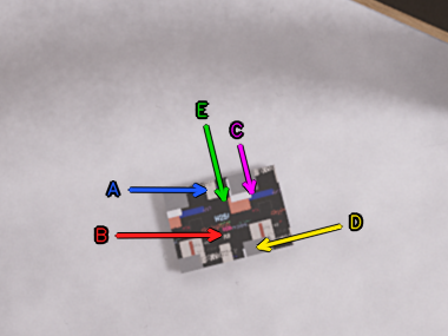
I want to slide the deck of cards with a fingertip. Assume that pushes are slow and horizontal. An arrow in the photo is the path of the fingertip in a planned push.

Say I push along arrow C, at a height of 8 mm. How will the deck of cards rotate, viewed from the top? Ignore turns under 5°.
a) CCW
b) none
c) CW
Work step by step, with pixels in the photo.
The push goes from (240, 145) to (251, 192).
In the photo, it goes mostly down.
The center of mass is at (228, 218).
The push's line passes right of the center of mass.
Pushing down, right of the center of mass, turns it clockwise.
Answer: c
